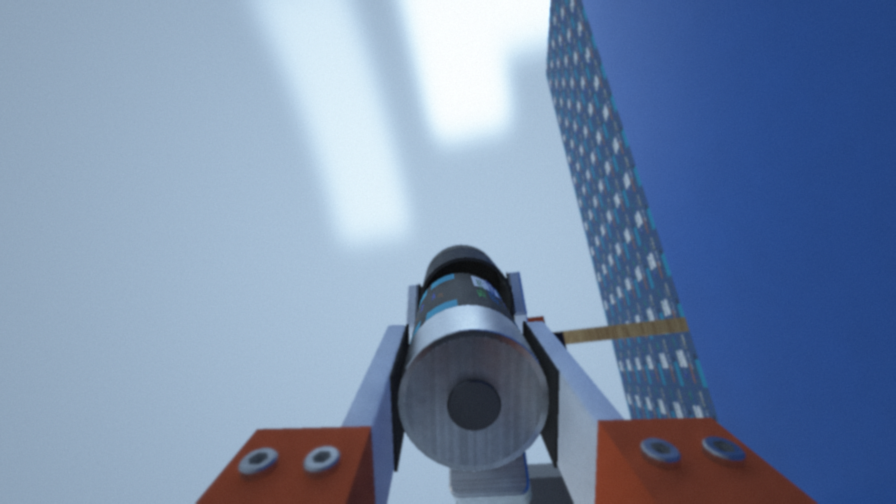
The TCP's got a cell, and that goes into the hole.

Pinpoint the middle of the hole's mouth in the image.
(466, 304)

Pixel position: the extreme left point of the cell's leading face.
(419, 321)

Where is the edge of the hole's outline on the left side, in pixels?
(423, 311)

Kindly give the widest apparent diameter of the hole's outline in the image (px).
88

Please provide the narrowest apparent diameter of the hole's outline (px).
85

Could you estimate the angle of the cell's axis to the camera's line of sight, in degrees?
18

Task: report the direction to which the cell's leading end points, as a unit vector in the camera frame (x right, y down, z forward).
[-0.01, -0.13, 0.99]

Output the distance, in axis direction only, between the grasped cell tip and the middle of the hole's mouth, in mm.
7

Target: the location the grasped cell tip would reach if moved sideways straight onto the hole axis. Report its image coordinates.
(467, 309)

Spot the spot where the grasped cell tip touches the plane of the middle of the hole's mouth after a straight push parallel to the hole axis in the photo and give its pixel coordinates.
(460, 309)

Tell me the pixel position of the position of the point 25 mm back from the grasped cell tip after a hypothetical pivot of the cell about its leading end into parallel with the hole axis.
(464, 339)

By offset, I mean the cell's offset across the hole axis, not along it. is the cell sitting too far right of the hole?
no

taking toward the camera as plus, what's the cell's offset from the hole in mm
-2 mm

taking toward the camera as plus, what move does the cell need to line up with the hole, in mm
+2 mm
